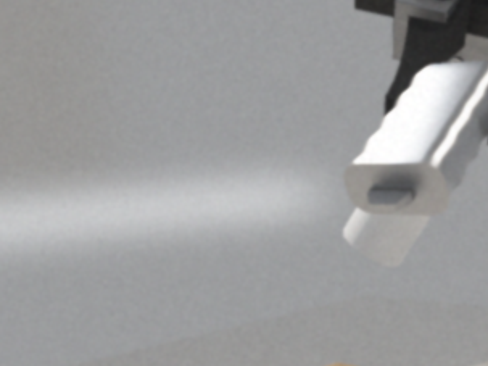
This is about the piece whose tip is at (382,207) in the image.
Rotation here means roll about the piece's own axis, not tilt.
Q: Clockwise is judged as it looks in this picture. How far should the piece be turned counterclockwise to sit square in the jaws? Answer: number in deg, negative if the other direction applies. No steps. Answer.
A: -17
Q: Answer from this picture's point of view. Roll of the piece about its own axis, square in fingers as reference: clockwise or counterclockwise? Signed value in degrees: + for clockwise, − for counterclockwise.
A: -17
